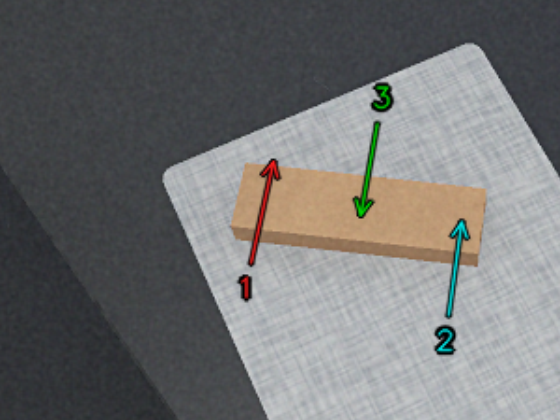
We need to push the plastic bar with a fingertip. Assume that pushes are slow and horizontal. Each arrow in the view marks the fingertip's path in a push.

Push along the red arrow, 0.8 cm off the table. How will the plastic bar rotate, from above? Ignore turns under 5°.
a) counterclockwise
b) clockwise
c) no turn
b
